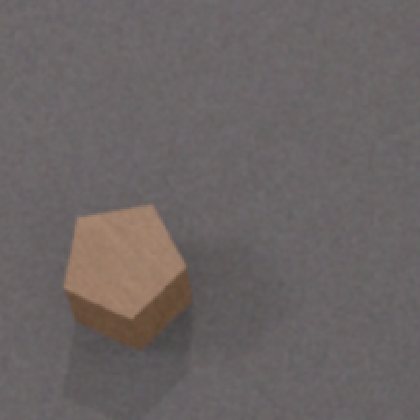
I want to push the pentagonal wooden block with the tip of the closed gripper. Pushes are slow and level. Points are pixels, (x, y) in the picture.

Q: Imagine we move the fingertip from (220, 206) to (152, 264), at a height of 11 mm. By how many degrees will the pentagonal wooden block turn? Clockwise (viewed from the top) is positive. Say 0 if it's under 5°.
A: 0
